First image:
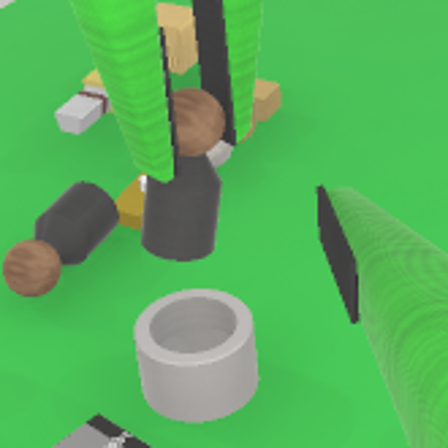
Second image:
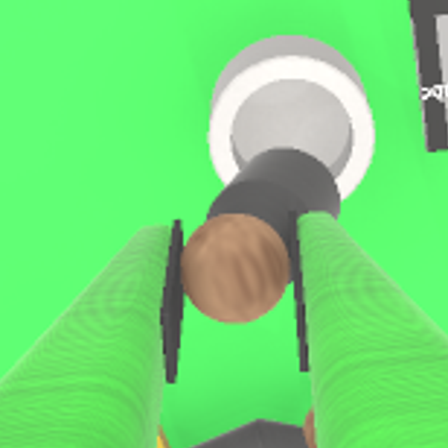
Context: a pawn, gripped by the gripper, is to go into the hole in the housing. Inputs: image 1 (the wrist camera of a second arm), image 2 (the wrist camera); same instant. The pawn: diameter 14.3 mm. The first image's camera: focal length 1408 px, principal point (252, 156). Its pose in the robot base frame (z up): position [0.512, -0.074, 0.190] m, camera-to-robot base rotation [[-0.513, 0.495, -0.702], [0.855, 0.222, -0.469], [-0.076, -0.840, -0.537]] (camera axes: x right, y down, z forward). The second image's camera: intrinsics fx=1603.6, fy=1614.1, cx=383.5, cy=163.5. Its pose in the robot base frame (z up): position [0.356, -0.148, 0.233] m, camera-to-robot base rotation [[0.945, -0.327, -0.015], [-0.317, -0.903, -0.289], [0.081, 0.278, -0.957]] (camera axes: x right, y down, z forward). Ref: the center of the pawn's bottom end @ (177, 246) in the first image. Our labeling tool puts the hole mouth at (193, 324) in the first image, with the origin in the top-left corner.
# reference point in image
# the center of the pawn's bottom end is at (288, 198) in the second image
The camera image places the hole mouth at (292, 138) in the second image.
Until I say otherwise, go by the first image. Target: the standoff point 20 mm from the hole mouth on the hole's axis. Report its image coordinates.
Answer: (182, 242)
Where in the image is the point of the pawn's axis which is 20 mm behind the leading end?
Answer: (187, 149)
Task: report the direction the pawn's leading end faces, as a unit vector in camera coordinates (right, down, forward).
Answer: [-0.11, 0.92, 0.37]
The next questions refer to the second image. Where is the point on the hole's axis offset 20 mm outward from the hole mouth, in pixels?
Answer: (296, 179)
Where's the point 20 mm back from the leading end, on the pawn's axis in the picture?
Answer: (247, 251)
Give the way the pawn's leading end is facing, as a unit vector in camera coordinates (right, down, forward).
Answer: [0.19, -0.30, 0.94]
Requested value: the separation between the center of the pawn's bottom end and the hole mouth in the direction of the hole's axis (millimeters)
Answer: 17 mm
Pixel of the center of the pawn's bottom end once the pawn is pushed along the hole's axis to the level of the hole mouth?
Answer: (285, 162)
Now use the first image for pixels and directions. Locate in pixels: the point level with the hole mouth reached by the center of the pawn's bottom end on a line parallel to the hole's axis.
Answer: (186, 314)
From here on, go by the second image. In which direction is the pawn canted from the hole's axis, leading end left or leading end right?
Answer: Right
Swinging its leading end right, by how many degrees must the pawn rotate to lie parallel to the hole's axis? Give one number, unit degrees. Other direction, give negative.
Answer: -15
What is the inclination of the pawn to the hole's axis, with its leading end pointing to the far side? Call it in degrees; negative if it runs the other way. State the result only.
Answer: 0
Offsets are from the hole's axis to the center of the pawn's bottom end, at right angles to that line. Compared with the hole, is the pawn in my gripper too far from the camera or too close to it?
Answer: It's too far from the camera.
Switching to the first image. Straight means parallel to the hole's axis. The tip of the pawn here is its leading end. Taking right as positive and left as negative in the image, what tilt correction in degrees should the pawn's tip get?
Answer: 12°
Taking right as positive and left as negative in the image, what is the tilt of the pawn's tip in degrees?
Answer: -12°
